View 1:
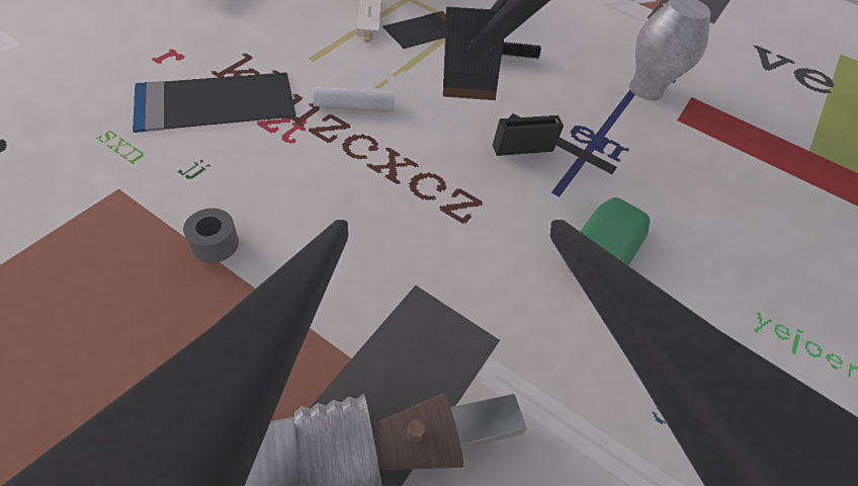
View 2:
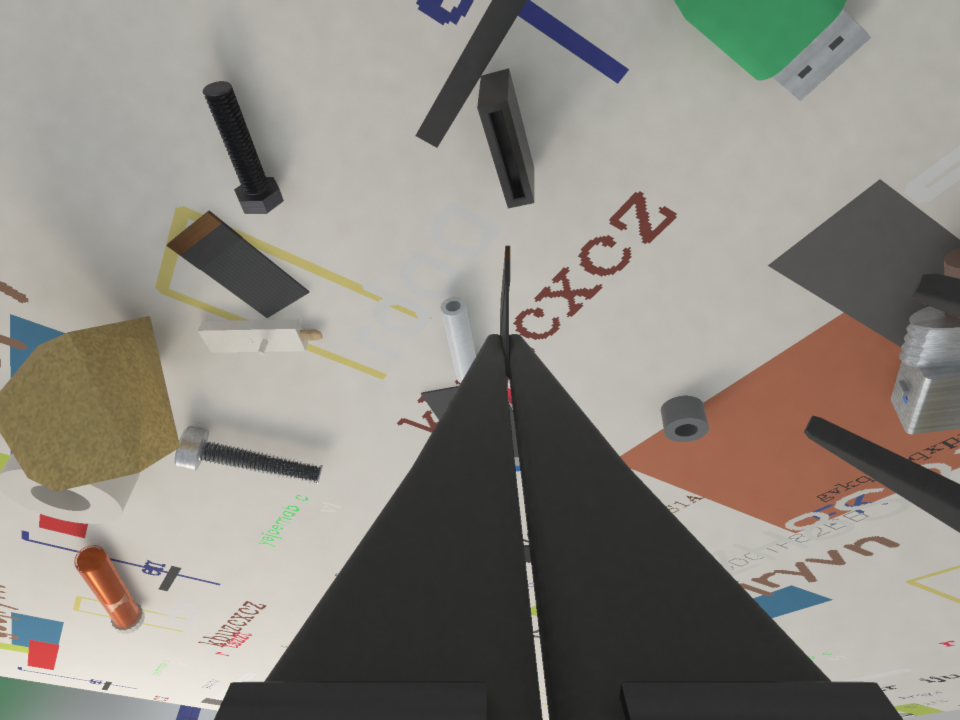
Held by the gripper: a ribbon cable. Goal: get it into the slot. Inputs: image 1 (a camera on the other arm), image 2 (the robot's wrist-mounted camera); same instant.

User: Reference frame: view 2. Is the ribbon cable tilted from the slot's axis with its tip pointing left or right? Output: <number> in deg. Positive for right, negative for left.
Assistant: -1.4

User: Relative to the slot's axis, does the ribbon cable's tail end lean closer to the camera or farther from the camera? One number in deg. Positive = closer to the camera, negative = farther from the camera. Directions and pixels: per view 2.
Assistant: -5.7

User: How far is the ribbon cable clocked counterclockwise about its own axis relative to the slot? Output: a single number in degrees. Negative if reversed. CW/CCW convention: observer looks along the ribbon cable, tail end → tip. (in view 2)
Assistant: -18.1

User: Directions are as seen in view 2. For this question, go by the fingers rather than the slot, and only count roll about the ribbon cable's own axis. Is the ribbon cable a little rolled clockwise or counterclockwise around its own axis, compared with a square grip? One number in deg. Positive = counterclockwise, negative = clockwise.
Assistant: -1.7

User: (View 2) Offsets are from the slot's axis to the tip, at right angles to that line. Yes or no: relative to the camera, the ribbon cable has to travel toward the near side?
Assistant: Yes

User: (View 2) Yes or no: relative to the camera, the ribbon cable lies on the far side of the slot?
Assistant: Yes
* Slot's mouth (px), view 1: x=531, y=122
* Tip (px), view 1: x=469, y=97
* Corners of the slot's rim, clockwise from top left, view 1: x=505, y=121, x=555, y=118, x=557, y=122, x=507, y=125
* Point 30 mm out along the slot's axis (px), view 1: x=557, y=48
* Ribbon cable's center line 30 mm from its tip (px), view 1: x=476, y=17
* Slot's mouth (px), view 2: x=507, y=158
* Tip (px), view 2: x=505, y=275
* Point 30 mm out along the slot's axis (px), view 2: x=503, y=257
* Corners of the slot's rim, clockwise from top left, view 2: x=489, y=114, x=500, y=111, x=524, y=197, x=514, y=199
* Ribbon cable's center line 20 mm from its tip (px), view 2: x=504, y=349
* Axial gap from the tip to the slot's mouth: 7 mm
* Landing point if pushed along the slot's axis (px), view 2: x=505, y=253
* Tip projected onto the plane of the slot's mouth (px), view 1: x=465, y=114

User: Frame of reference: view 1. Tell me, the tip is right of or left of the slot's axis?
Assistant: Left

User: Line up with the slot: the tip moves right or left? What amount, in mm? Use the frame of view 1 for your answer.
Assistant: Right, 24 mm
